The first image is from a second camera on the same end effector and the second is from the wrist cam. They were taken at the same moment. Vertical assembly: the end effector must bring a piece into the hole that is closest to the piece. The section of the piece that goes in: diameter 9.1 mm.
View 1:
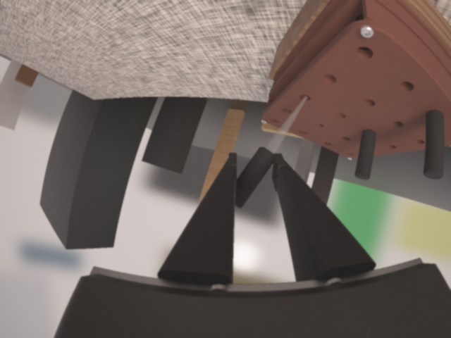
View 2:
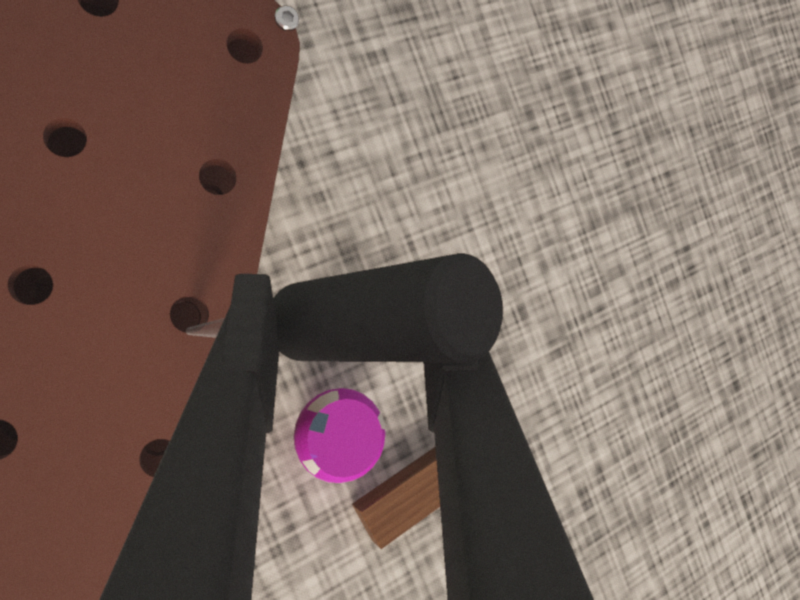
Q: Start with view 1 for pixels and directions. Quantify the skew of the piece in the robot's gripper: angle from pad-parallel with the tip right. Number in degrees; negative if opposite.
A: 35
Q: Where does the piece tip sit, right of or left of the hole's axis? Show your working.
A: Tip at [306, 96], hole at [304, 97]
Gap along the axis ≈ 1.4 mm
Pushed straight in, it lands at [306, 95]
Its miss has a component of 1.2 px right
Scale that way ≈ 1.25 px/mm
Offset = 1.2 / 1.25 = 1.0 mm
So: Right
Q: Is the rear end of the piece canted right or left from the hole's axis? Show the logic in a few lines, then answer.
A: Tip at [306, 96]
50 mm back along its center line: [271, 147]
If it were straight, that would be at [291, 156]
The difference has a component of 21.7 px left
At about 1.39 px/mm, that's 21.7 / 1.39 = 15.6 mm
Its rear end leans asin(15.6 / 50) = 18° that way, so its tip points right
So: Left
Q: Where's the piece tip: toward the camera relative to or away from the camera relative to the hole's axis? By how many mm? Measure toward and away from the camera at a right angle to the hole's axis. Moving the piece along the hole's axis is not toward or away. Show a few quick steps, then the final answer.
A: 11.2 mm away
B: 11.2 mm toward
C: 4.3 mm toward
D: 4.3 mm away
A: Tip at [306, 96], hole at [304, 97]
Gap along the axis ≈ 1.4 mm
Pushed straight in, it lands at [306, 95]
Its miss has a component of 2.6 px toward the camera
Scale that way ≈ 0.61 px/mm
Offset = 2.6 / 0.61 = 4.3 mm
So: C
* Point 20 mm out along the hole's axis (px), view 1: [299, 119]
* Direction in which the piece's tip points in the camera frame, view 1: [0.58, -0.82, 0.02]
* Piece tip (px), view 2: [189, 331]
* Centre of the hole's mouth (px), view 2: [189, 314]
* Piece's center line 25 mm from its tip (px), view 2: [231, 327]
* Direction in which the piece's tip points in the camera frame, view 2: [-0.62, 0.07, 0.78]
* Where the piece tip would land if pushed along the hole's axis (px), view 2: [189, 331]
